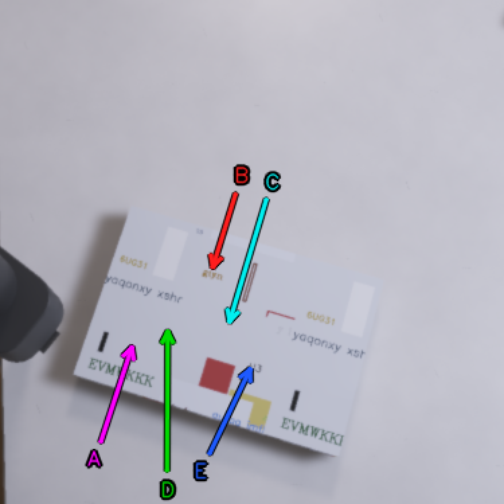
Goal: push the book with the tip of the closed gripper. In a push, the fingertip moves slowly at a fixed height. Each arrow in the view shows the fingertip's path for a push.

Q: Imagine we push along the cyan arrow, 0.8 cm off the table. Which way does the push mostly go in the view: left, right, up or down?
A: down

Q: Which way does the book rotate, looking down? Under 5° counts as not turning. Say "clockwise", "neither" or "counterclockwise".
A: neither
